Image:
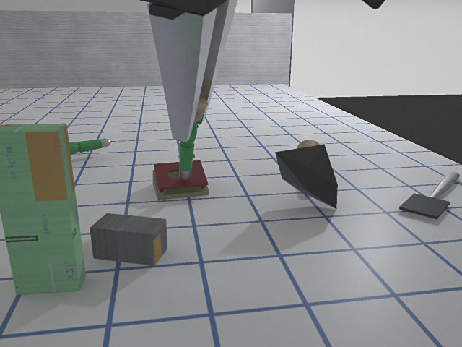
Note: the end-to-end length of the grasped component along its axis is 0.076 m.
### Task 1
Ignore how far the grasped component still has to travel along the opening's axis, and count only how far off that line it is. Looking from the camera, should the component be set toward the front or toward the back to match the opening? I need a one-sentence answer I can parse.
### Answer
It should be set toward the back.
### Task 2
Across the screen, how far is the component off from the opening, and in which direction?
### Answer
8.5 mm to the right
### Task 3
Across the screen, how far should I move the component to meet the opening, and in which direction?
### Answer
8.5 mm to the left
